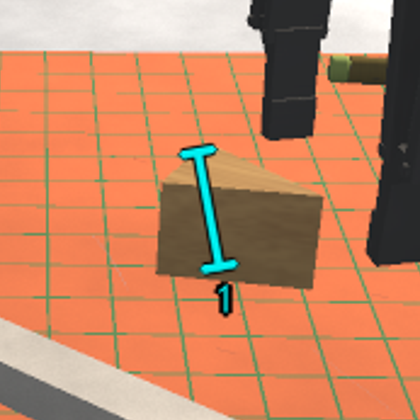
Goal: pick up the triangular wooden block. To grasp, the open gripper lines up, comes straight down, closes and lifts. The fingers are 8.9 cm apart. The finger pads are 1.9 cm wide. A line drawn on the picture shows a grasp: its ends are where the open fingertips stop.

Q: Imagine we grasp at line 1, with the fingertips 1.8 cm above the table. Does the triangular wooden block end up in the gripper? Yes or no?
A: Yes
